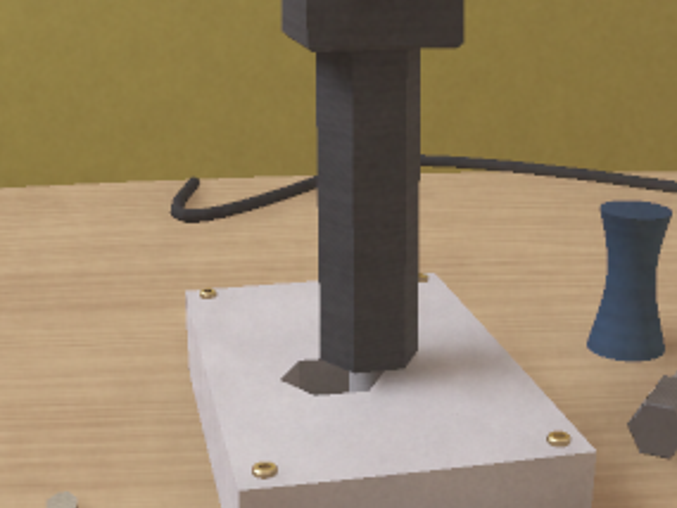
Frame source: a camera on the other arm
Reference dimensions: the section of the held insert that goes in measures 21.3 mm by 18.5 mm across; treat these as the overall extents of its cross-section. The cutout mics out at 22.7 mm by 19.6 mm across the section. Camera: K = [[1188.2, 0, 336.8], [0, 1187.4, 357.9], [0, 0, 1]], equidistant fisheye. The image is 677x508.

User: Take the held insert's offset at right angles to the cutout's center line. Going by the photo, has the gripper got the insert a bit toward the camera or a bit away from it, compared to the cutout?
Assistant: A bit away from the camera, 2.9 mm.
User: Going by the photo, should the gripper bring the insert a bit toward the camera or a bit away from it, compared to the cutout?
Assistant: A bit toward the camera, 2.9 mm.
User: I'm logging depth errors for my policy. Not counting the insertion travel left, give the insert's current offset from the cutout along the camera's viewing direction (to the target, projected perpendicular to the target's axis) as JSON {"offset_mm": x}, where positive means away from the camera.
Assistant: {"offset_mm": 2.9}
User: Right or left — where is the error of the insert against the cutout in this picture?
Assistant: Right
